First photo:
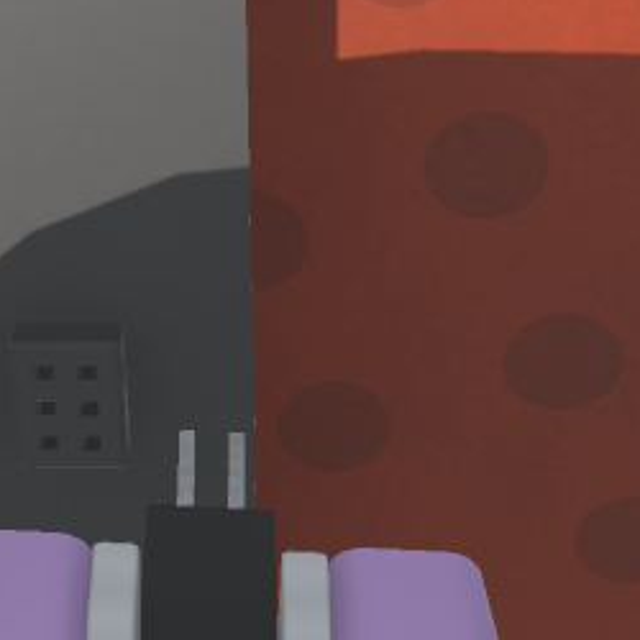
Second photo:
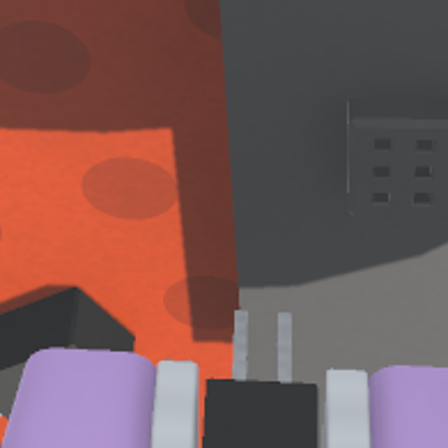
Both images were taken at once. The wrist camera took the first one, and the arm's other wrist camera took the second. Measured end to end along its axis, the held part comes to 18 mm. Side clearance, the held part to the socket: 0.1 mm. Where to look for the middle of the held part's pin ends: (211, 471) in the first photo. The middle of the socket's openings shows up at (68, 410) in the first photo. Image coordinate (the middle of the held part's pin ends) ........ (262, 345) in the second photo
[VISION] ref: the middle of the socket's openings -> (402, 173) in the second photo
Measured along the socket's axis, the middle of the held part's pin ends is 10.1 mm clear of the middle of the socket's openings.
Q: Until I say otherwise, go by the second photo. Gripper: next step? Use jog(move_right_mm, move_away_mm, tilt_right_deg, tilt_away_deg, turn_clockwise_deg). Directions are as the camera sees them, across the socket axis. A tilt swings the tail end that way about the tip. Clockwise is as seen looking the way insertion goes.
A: jog(8.6, -3.8, -1, 8, -2)
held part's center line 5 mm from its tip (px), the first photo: (209, 547)
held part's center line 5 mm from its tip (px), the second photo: (260, 414)
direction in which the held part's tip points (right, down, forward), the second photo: [0.10, -0.54, 0.83]
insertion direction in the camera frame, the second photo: [0.09, -0.65, 0.76]
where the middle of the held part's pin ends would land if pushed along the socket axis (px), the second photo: (265, 210)
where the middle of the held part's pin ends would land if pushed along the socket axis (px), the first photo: (213, 356)
